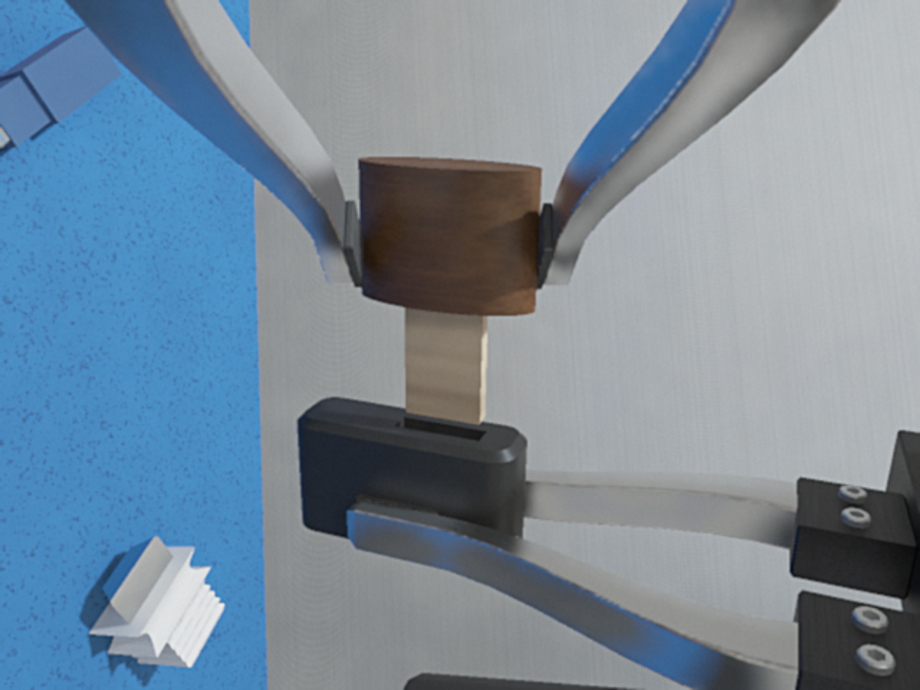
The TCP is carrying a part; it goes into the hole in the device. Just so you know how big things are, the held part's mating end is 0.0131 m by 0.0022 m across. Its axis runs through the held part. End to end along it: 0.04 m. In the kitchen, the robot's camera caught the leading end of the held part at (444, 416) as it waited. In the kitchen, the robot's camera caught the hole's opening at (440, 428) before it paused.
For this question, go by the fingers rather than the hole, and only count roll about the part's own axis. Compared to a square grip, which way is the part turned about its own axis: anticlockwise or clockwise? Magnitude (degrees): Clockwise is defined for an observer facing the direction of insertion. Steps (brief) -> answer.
Across its tip, its midline runs from (409, 410) to (480, 422)
Square in the fingers, that would run from (406, 415) to (482, 416)
So it's rolled about 21° clockwise
=> 21° clockwise
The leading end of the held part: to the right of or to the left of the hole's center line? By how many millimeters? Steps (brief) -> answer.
Tip at (444, 416), hole at (440, 428)
Gap along the axis ≈ 2.4 mm
Pushed straight in, it lands at (444, 429)
Its miss has a component of 4.1 px to the right
Scale that way ≈ 6.1 px/mm
Offset = 4.1 / 6.1 = 0.7 mm
=> 0.7 mm right
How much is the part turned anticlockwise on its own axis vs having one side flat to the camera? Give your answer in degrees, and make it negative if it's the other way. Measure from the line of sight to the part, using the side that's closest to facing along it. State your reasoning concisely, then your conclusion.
Across its tip, its midline runs from (409, 410) to (480, 422)
Square to the camera, that would run from (406, 415) to (482, 416)
So it's rolled about 22° clockwise
=> -22
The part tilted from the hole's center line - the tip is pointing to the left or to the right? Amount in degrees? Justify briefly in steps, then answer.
Tip at (444, 416)
30 mm back along its center line: (446, 233)
If it were straight, that would be at (446, 234)
The difference has a component of 0.4 px to the right
At about 6.63 px/mm, that's 0.4 / 6.63 = 0.1 mm
Its tail end leans asin(0.1 / 30) = 0° that way
=> 0°
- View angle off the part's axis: 66°
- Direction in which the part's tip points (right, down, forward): [-0.02, 0.94, 0.33]
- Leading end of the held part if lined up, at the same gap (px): (440, 415)
